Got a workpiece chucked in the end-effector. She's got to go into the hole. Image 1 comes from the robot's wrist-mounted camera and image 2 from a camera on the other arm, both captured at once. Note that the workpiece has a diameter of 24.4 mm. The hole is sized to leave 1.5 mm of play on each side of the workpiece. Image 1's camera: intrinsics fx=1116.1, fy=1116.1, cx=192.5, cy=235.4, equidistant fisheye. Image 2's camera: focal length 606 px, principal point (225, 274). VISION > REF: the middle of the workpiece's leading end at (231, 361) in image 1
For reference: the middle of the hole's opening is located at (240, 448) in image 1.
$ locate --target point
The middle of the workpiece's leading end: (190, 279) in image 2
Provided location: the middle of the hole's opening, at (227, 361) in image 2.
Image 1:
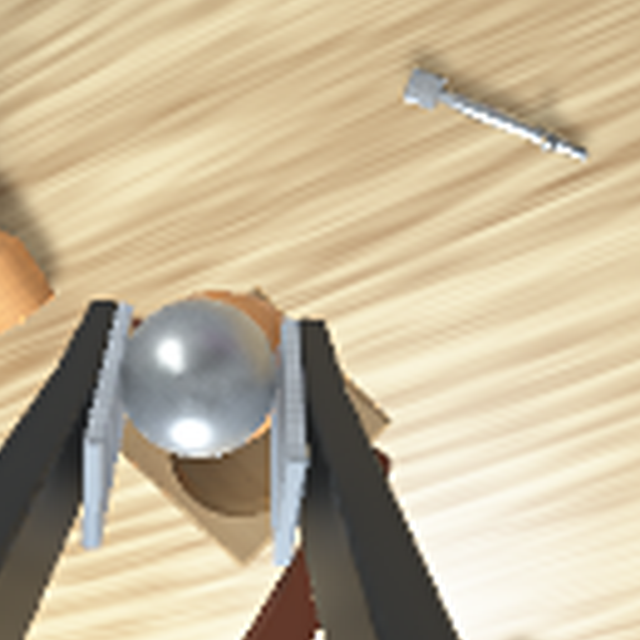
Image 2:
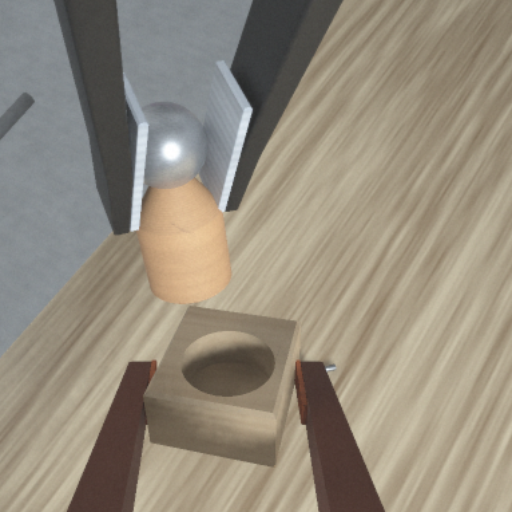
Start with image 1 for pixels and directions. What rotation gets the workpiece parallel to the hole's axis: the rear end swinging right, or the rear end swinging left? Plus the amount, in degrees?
5° right
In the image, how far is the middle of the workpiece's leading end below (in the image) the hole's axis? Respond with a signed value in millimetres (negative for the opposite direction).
-18.6
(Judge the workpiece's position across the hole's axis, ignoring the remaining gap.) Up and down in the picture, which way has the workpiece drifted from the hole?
Up
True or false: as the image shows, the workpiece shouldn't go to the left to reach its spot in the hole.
True
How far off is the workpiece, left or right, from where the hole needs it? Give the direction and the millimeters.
1.3 mm left
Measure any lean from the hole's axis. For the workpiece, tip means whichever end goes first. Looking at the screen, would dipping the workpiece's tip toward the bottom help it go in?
No
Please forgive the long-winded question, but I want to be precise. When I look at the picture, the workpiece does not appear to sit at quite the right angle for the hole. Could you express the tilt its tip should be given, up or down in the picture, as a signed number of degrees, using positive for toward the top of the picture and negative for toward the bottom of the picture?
+3°
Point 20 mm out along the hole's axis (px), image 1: (238, 468)
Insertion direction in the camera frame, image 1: [0.06, 0.01, 1.00]
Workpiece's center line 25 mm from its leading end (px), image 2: (176, 204)
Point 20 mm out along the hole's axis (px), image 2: (225, 307)
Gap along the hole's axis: 18.6 mm
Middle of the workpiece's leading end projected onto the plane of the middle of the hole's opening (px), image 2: (194, 327)
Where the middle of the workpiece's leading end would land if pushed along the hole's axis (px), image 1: (233, 352)
